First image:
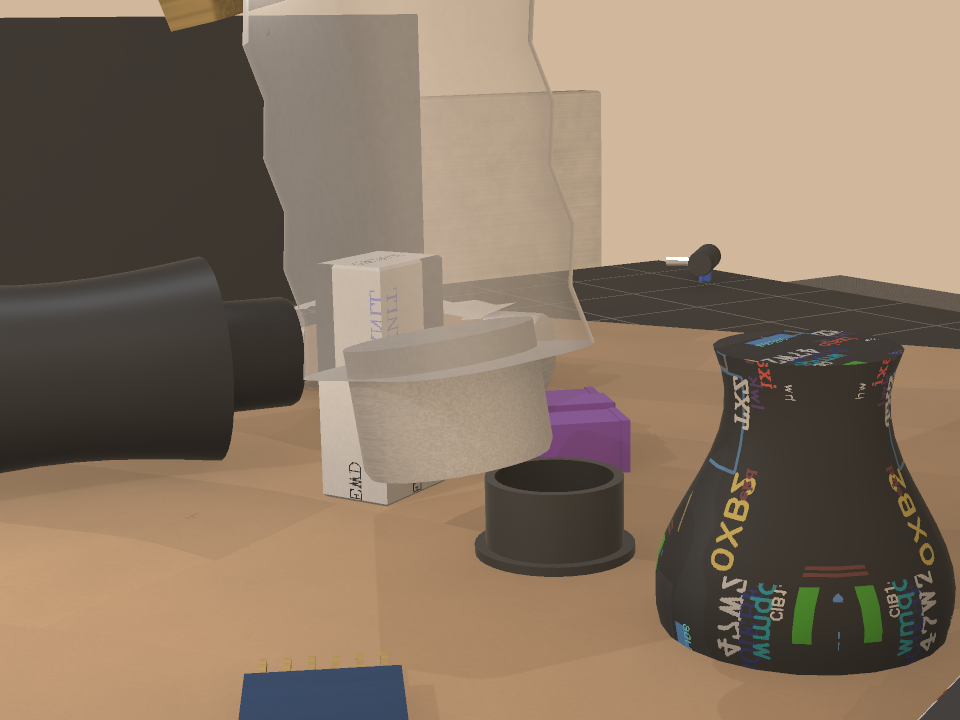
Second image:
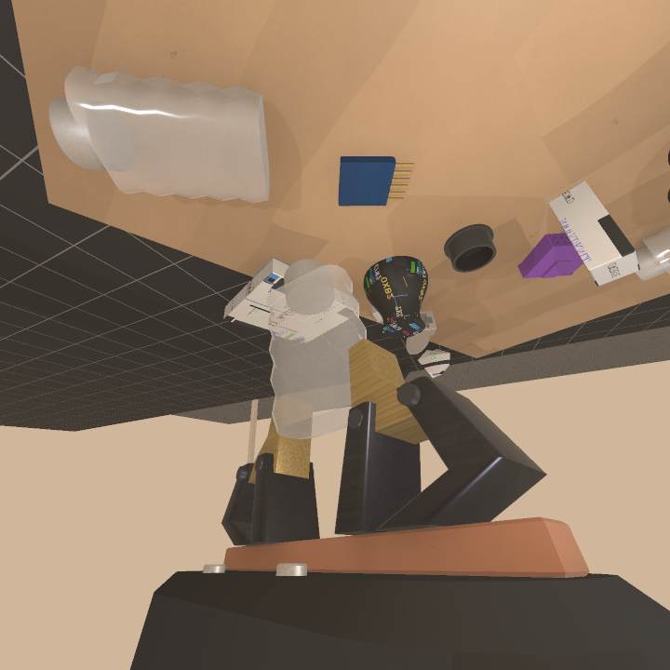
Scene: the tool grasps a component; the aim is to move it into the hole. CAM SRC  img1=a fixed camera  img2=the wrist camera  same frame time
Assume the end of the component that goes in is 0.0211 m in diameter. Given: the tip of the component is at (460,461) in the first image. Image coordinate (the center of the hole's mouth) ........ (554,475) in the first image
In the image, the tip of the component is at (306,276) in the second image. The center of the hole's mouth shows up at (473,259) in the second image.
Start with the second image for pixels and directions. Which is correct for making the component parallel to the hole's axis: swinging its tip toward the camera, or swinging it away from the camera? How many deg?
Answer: 4.9 degrees toward
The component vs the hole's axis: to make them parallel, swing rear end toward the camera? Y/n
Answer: No
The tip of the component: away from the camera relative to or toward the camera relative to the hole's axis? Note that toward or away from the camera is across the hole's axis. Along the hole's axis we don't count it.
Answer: Toward
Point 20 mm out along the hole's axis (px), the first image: (553,365)
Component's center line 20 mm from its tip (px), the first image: (429,282)
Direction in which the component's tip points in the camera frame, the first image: [0.17, 0.98, 0.10]
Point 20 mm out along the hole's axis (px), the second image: (483,285)
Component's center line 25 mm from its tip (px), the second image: (314,318)
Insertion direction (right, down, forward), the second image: [-0.05, -0.89, 0.45]
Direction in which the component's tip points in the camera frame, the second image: [-0.17, -0.81, 0.56]
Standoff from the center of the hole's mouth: 31 mm
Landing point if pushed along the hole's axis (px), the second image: (306,228)
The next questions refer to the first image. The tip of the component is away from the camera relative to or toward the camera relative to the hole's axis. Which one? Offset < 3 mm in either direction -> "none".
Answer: Toward
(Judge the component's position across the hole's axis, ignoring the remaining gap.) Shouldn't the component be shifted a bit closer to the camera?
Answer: No
